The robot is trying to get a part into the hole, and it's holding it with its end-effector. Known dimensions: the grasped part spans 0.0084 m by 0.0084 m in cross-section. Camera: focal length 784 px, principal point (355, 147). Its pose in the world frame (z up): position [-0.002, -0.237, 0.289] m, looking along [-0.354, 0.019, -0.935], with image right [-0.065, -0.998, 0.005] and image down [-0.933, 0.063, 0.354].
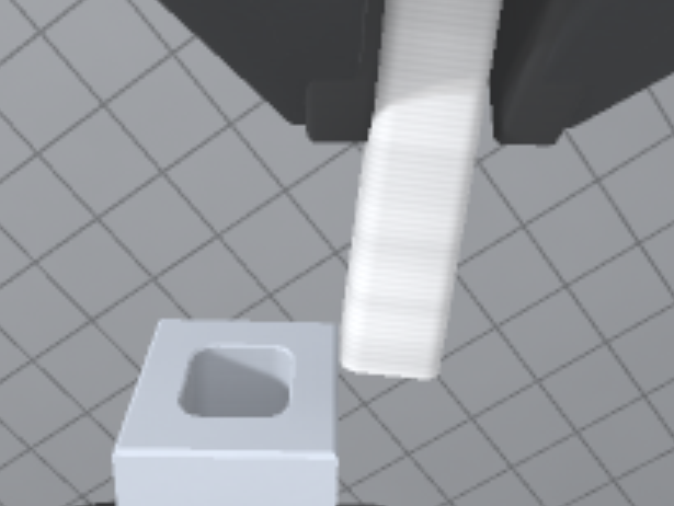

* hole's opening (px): (238, 378)
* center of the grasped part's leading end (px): (387, 350)
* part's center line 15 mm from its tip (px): (412, 186)
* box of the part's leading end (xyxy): [340, 322, 441, 381]
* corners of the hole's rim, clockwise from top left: (195, 344), (293, 346), (287, 416), (176, 414)
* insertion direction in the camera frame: [-0.04, 0.92, 0.40]
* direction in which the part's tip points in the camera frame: [-0.12, 0.96, 0.25]
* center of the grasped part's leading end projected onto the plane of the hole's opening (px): (385, 380)
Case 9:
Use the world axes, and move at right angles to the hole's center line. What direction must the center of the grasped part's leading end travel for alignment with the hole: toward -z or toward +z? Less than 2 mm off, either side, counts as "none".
none
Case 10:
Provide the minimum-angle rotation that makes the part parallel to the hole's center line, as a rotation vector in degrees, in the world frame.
[-1, -9, 5]
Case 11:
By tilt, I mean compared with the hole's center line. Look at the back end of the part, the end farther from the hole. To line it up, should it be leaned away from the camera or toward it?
Toward it
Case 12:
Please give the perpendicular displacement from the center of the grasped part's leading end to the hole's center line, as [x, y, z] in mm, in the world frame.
[1.4, 12.9, 0.3]
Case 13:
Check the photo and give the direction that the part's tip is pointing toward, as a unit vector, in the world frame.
[-0.98, 0.19, 0.10]
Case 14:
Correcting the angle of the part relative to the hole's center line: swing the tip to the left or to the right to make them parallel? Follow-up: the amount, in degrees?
5 degrees right
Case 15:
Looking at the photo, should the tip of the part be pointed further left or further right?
It should be pointed further right.
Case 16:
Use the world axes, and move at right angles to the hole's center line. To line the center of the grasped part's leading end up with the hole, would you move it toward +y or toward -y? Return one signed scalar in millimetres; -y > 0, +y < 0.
-13
